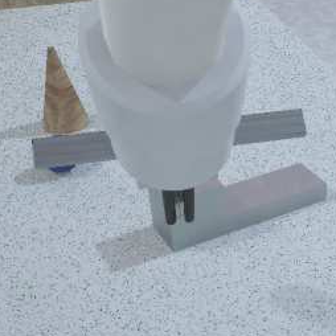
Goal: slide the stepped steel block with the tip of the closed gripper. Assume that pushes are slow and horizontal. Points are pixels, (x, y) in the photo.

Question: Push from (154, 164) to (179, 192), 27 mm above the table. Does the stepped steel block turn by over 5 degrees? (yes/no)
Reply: yes
